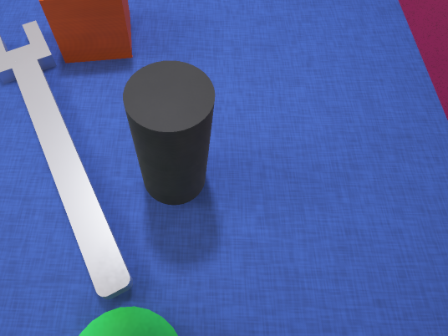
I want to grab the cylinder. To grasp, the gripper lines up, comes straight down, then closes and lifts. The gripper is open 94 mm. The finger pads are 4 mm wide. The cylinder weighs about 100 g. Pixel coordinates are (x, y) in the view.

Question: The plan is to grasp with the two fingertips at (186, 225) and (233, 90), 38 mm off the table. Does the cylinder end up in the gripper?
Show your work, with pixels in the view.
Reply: Way in: clear.
The fingers overlap it by 44 mm from their tips.
They meet a corner or a slope.
That's too steep for friction to hold.
Answer: No
